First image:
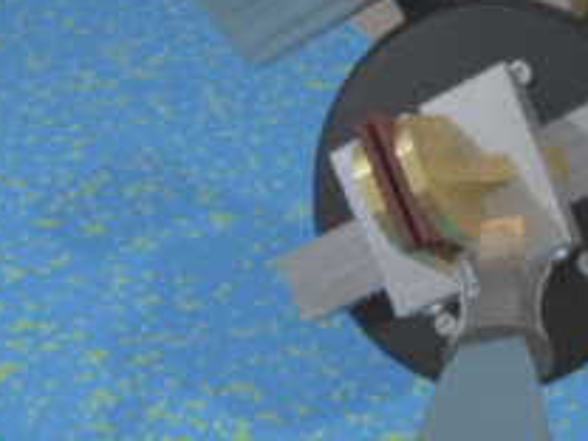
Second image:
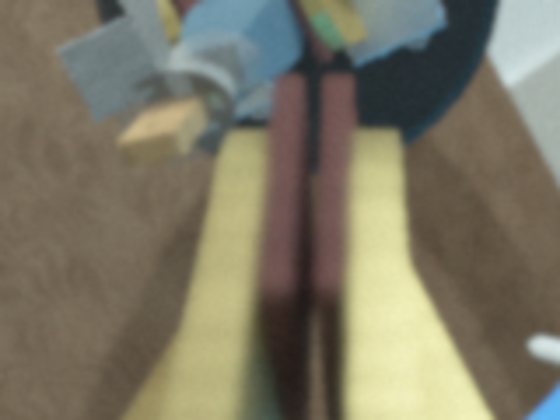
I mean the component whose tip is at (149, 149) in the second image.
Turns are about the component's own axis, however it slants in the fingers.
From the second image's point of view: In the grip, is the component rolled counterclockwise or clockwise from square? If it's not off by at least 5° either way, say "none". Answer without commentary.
clockwise
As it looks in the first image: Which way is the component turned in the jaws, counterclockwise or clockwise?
counterclockwise
